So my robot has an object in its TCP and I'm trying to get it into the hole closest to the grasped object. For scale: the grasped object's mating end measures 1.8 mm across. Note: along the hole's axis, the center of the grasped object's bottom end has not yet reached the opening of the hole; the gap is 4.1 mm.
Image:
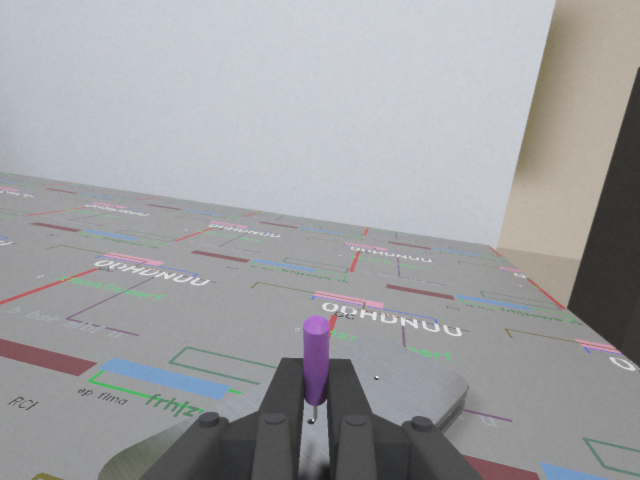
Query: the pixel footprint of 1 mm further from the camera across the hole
1.8
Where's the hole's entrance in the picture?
[311, 421]
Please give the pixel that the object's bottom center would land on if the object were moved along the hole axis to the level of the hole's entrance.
[313, 430]
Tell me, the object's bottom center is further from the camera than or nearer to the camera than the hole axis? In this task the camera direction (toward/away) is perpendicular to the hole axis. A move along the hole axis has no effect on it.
nearer
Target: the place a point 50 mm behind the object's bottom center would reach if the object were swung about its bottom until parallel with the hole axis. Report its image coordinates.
[331, 300]
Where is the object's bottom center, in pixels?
[315, 421]
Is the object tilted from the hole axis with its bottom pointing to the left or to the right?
right
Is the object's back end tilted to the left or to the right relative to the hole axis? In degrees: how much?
left, 4°
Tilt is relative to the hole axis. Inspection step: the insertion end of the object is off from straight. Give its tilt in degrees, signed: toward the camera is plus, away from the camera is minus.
-17°
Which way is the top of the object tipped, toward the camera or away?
toward
